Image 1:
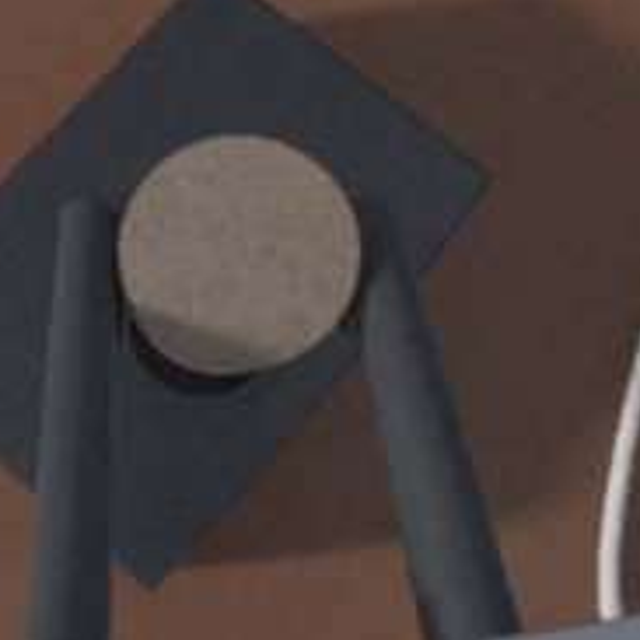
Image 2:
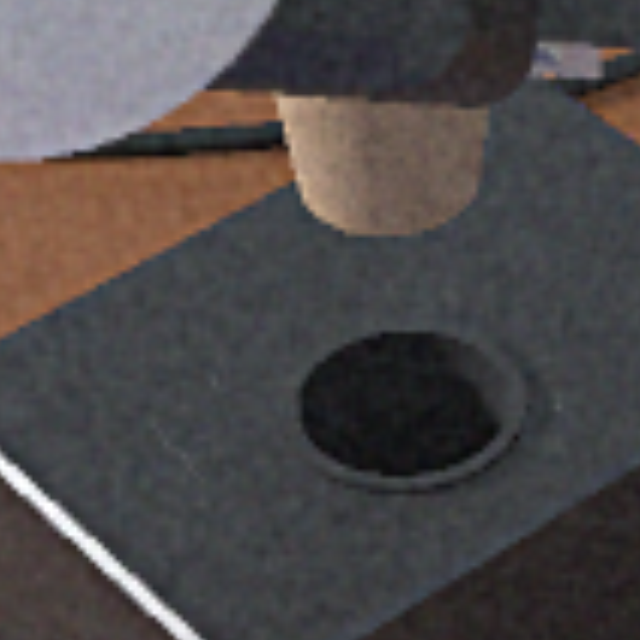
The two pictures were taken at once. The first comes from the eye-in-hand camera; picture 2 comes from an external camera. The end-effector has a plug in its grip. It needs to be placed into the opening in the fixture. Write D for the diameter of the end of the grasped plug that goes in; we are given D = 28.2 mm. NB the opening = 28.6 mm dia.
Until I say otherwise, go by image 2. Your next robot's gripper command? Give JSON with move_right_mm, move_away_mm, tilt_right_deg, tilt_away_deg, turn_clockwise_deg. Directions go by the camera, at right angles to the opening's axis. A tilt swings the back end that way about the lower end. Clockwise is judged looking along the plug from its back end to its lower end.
{"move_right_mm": 0.1, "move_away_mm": 0.1, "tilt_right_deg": 0, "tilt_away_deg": 0, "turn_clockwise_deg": 0}
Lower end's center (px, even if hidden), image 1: [216, 297]
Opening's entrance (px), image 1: [203, 324]
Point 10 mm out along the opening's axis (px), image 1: [206, 318]
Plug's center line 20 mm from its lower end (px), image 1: [226, 277]
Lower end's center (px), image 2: [389, 178]
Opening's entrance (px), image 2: [404, 402]
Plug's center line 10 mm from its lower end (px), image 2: [385, 115]
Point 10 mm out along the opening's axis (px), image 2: [400, 346]
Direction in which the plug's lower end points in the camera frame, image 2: [0.03, 0.72, 0.69]
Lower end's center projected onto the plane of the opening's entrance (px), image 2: [403, 402]
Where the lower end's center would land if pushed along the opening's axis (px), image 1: [203, 325]
